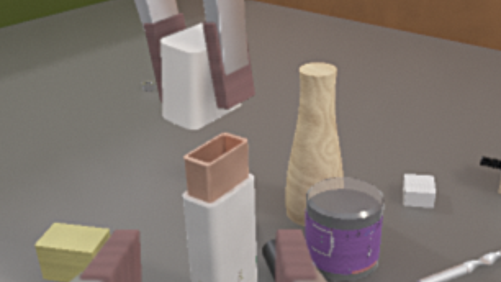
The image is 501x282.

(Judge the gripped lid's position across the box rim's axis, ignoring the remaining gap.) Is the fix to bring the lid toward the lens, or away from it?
Away from the lens, 4.9 mm.
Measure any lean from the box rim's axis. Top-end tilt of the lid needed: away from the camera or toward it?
The top end needs tilting 4° away from the camera.
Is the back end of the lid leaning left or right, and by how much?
Right, 5°
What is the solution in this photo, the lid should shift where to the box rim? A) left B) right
B
